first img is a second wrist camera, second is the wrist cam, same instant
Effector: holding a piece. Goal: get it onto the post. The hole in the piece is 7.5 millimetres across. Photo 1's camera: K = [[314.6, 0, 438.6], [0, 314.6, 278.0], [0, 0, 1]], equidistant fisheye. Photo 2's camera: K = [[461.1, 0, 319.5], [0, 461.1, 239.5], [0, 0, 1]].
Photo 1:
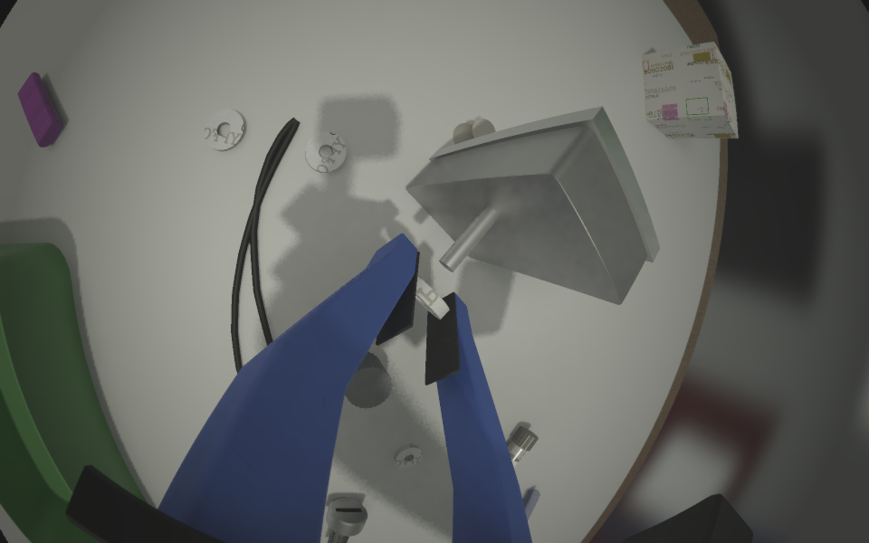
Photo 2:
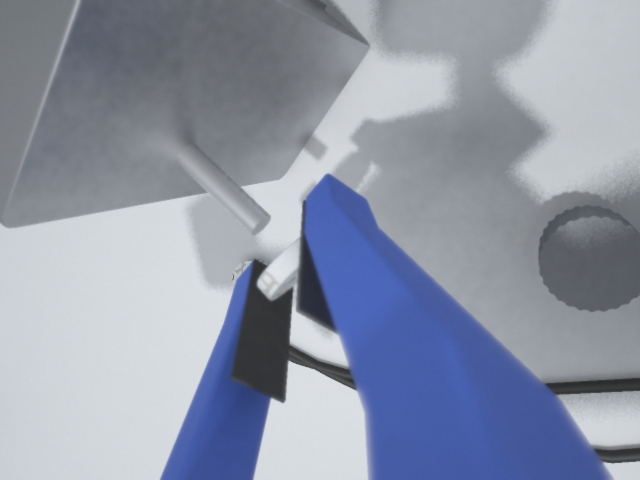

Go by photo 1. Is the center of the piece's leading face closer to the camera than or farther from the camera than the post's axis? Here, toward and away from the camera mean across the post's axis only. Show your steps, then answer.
Photo 1: leading end at (427, 289), post at (446, 266)
Photo 2: leading end at (290, 255), post at (261, 225)
Let g be the gap along the axis, d the offset away from photo 1's camera, and s the offset to the right in photo 1
s ≈ 0.3 mm
In photo 1 it looks 10.5 mm out along the axis: 0.98 g + 0.17 d = 10.5
In photo 2 it looks 0.5 mm across the axis (down is positive): -0.84 d - 0.54 s = 0.5
Solving: g = 10.9 mm, d = -0.8 mm
=> closer
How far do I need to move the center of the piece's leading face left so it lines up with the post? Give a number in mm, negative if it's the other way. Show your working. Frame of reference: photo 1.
Leading end at (427, 289), post at (446, 266)
Gap along the axis ≈ 10.8 mm
Pushed straight on, it lands at (446, 266)
Its miss has a component of 0.8 px right
Scale that way ≈ 2.74 px/mm
Offset = 0.8 / 2.74 = 0.3 mm
=> 0.3
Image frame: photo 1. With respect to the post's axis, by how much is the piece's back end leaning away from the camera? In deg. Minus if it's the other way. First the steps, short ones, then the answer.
If it were straight, the piece would be seen about 85° from end-on
It's seen about 83° from end-on
Its back end leans 85 - 83 = 2° closer to the camera, so its leading end points farther from the camera
=> -2
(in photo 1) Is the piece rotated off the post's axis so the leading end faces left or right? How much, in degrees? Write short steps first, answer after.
Leading end at (427, 289)
10 mm back along its center line: (408, 309)
If it were straight, that would be at (410, 310)
The difference has a component of 1.9 px left
At about 2.81 px/mm, that's 1.9 / 2.81 = 0.7 mm
Its back end leans asin(0.7 / 10) = 4° that way, so its leading end points right
=> 4 degrees right
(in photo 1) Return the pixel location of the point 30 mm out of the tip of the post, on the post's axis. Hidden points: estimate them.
(393, 329)
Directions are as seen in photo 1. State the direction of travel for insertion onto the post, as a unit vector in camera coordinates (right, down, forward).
[0.64, -0.76, 0.13]
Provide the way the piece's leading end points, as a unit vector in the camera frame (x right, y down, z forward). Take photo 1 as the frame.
[0.68, -0.71, 0.16]
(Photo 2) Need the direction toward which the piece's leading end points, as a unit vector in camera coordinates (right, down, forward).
[-0.68, -0.72, 0.15]
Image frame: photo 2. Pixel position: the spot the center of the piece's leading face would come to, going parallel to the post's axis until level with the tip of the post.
(259, 226)
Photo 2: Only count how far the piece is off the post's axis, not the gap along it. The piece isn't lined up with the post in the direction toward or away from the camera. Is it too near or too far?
Too near
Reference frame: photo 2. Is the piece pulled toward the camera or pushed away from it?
pulled
